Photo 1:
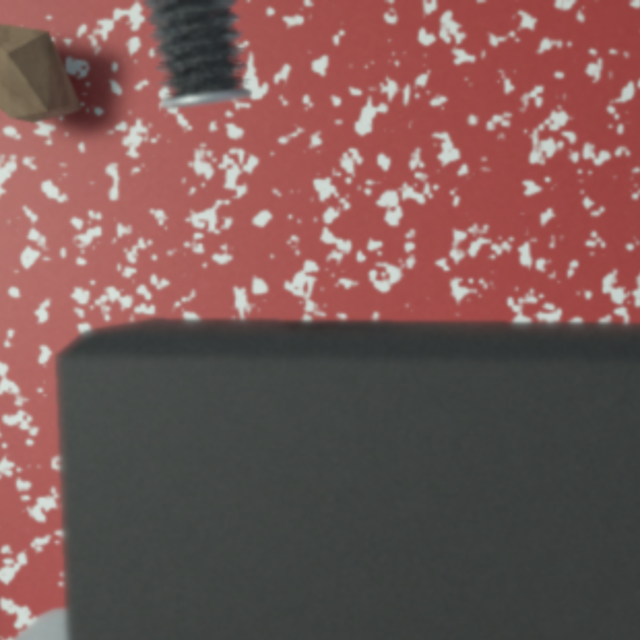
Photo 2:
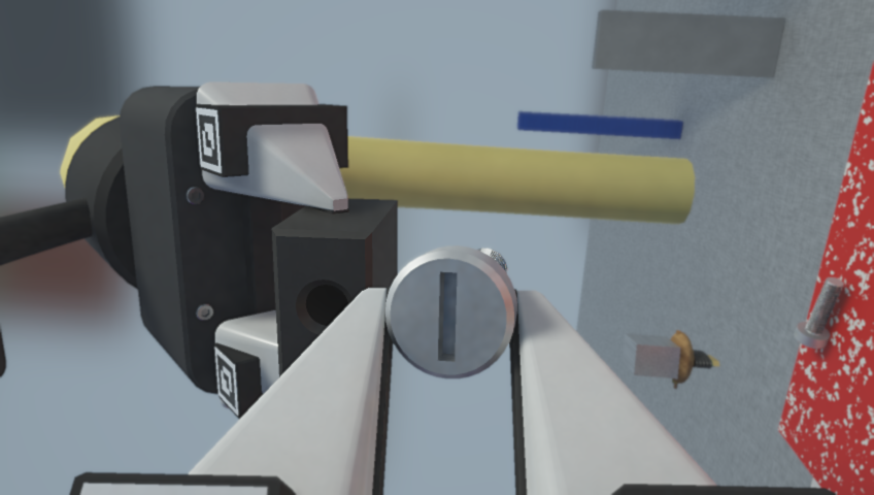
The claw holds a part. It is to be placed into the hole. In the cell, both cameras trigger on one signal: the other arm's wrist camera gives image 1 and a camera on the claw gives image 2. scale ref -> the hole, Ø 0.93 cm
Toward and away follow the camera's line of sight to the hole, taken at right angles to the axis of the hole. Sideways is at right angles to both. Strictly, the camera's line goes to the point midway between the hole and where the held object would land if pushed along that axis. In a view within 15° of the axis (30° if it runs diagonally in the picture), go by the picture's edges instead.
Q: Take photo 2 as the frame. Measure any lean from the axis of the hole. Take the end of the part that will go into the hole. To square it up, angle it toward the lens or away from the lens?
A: Toward the lens
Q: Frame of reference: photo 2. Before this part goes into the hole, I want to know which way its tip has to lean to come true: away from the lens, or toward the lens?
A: Toward the lens
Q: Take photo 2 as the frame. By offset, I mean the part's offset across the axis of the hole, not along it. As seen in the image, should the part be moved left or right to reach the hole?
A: Left
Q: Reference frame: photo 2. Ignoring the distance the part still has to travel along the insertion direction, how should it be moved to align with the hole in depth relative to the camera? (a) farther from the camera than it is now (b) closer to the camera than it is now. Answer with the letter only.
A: a
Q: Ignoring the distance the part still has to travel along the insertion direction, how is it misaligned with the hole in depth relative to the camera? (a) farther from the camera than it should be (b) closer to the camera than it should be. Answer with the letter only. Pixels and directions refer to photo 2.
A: b
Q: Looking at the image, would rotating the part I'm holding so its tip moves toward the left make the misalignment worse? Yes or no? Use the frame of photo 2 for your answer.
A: No
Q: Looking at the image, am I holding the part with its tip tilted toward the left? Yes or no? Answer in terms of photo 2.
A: No
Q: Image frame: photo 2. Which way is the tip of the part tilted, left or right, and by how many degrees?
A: Right, 9 degrees
